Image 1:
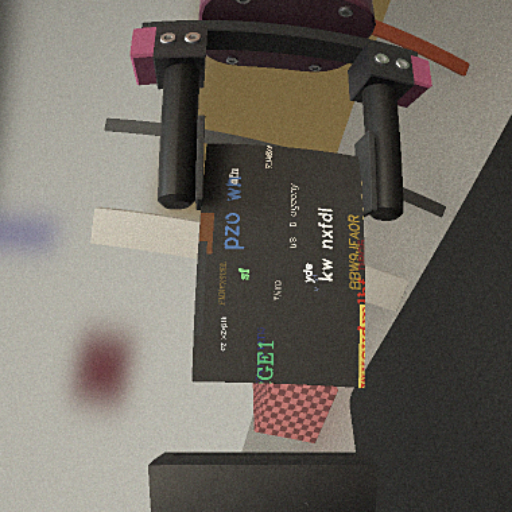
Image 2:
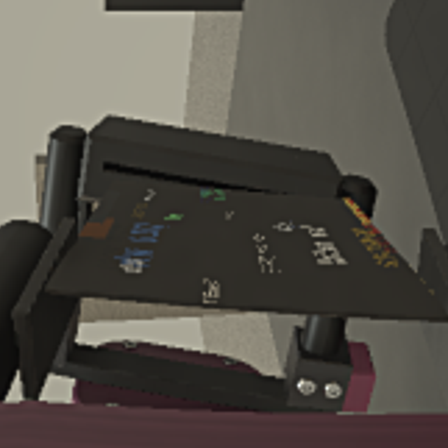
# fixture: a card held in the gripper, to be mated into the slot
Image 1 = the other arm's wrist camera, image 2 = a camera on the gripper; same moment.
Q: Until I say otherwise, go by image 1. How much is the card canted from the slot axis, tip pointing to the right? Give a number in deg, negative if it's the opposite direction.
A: -1.5
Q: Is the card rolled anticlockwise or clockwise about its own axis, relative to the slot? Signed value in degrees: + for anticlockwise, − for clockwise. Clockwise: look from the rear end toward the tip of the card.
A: 4.7
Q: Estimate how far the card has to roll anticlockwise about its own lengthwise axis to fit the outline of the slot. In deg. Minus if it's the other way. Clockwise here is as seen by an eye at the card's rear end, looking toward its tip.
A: -4.7
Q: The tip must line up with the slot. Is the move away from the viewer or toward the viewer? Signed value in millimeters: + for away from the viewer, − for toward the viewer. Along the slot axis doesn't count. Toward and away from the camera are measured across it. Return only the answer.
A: -4
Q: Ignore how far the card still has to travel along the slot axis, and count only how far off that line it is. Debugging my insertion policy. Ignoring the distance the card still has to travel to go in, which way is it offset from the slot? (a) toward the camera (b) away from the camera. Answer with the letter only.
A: b
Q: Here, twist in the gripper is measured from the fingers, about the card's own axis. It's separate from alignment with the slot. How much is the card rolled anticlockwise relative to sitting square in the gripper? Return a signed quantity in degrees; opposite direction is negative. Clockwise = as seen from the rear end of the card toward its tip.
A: -3.6
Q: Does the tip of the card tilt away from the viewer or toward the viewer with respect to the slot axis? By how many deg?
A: 2.6° toward
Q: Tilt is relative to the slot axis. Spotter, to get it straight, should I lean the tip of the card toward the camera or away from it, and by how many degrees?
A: Away from the camera, 2.6°
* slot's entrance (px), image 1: (264, 454)
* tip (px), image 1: (280, 383)
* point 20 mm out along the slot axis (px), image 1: (264, 388)
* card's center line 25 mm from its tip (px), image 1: (282, 305)
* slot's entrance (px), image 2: (212, 185)
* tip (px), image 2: (233, 191)
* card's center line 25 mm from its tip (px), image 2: (236, 214)
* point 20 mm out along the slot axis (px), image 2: (209, 203)
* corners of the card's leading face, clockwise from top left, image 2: (120, 180), (344, 198), (344, 202), (120, 183)
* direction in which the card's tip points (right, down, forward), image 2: [-0.06, -0.10, 0.99]
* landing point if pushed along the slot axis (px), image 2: (233, 173)
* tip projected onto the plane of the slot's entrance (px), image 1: (279, 452)
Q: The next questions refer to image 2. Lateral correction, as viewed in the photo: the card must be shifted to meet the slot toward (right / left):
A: Left
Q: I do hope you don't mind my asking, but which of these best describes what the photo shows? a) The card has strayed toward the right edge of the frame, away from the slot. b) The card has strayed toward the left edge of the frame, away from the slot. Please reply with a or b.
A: a
